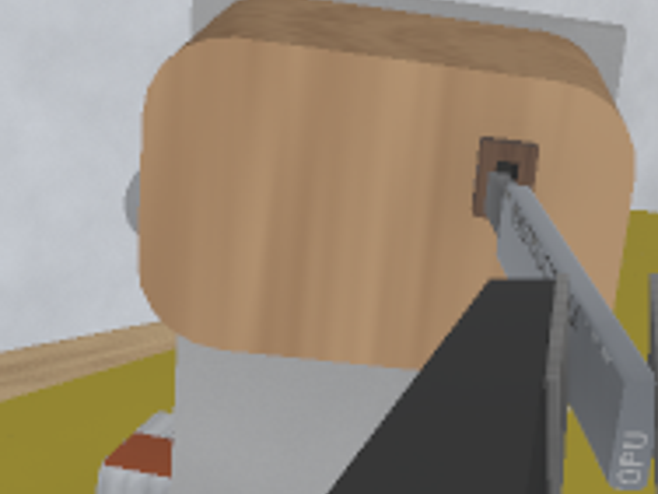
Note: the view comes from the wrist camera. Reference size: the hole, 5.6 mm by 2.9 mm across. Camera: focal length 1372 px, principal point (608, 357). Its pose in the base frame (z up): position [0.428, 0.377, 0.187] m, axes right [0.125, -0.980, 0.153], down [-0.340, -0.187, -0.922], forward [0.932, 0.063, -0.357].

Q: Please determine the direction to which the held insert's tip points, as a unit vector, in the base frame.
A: [0.94, 0.34, -0.02]

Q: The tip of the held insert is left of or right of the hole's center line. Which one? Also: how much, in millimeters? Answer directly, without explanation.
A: 1.4 mm left

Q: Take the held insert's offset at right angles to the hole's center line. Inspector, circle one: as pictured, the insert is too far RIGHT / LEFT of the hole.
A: Left

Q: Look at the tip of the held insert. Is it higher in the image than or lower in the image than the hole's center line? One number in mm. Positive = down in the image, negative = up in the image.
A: -0.4

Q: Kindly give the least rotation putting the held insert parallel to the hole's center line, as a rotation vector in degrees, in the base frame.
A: [0, -1, -7]

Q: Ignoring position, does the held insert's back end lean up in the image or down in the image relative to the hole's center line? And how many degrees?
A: 0°

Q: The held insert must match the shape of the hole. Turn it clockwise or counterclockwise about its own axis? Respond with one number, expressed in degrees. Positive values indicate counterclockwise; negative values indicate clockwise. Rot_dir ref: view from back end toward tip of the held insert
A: 0

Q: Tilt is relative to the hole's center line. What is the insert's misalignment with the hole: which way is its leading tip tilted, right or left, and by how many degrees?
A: Left, 7 degrees

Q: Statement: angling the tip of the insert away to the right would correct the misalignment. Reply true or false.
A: true
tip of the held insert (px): (495, 191)
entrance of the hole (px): (505, 182)
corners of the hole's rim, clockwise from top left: (496, 160), (519, 163), (513, 204), (491, 201)
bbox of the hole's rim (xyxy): [491, 160, 519, 204]
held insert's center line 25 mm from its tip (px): (528, 249)
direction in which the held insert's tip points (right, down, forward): [-0.22, -0.36, 0.91]

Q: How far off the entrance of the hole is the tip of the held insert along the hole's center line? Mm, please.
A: Hard to tell when looking along the axis: probably 0 to 11 mm. A side view would settle it.
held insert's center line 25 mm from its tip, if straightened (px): (501, 251)
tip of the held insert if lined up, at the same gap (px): (506, 195)
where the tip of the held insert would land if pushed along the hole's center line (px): (494, 179)
